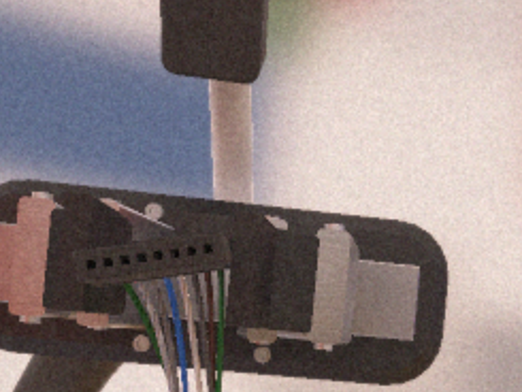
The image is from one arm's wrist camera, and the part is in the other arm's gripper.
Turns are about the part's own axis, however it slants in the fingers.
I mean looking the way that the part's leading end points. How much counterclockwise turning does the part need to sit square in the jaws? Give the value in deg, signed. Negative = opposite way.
14
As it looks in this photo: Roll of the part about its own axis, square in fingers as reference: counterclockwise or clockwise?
Counterclockwise
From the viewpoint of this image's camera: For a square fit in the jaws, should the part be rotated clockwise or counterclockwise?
Clockwise
